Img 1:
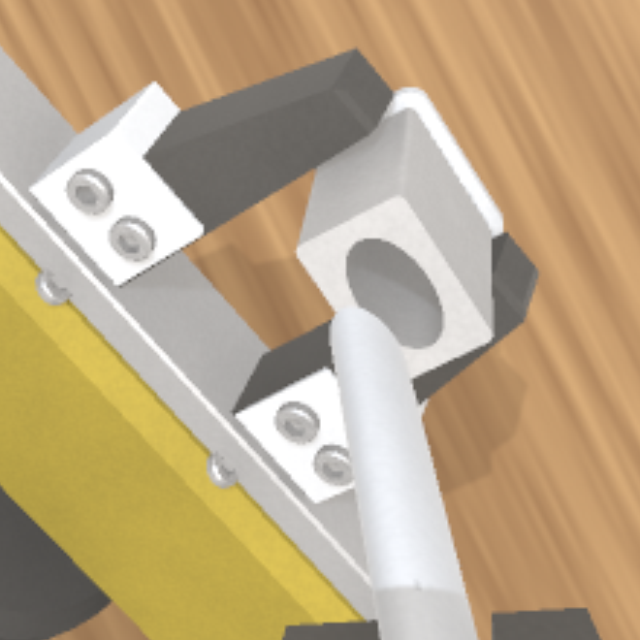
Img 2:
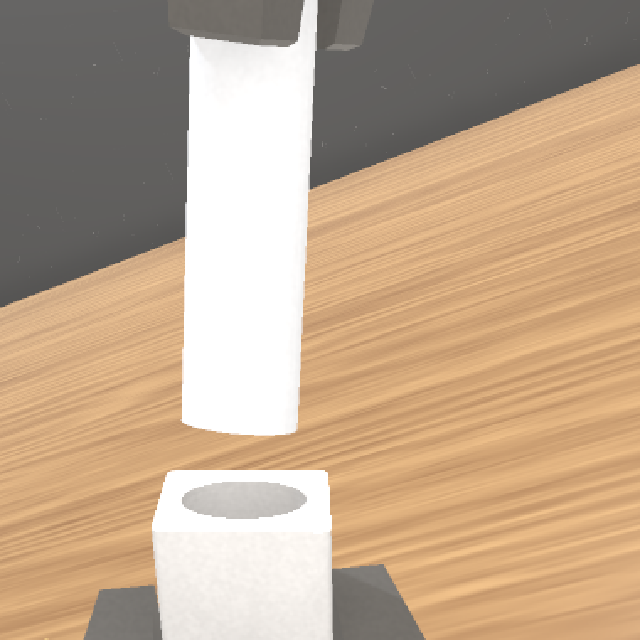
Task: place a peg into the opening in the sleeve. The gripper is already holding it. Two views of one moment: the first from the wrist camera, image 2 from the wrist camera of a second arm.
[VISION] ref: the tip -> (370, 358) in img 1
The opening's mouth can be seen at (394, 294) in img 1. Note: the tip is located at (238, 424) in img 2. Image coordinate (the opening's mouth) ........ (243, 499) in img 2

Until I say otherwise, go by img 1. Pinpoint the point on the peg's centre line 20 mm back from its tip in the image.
(394, 472)
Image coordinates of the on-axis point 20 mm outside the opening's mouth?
(383, 397)
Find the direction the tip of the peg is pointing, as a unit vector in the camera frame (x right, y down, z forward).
[-0.10, -0.37, 0.92]
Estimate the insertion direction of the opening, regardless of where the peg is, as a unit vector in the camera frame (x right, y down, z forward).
[0.08, -0.40, 0.92]
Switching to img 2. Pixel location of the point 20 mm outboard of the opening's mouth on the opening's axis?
(234, 342)
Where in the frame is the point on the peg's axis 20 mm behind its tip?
(245, 246)
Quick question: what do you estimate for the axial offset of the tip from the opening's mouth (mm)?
11
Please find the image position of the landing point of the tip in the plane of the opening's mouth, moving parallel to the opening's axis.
(243, 509)
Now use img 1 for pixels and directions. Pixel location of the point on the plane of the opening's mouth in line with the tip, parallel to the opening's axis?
(377, 304)
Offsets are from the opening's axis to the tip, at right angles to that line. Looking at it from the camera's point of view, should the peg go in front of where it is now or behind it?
front
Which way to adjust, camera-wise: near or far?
Near.
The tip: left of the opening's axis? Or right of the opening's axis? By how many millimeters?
2 mm left
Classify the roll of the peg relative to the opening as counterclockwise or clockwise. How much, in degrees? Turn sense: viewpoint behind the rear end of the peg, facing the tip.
6° clockwise
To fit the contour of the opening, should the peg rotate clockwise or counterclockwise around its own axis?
Counterclockwise
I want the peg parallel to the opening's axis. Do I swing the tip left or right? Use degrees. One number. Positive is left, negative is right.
-10
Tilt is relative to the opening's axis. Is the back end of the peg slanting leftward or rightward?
It slants rightward.
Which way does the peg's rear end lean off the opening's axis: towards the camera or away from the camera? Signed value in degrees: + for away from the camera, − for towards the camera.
-3
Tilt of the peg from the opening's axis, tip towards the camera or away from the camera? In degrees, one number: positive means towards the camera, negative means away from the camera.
-3
